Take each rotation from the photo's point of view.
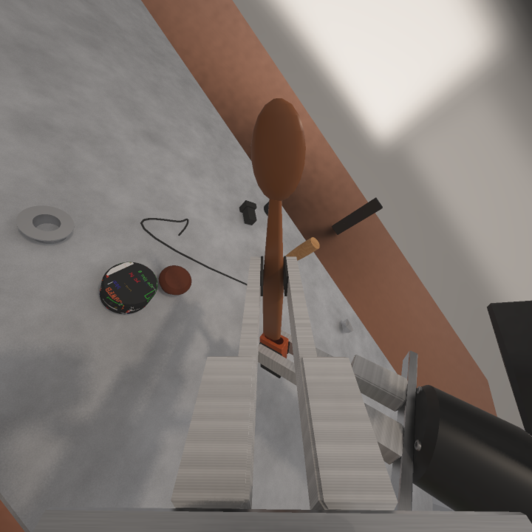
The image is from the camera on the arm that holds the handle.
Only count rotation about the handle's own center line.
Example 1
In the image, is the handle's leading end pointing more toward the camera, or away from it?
away
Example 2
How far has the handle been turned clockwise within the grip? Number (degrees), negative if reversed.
28
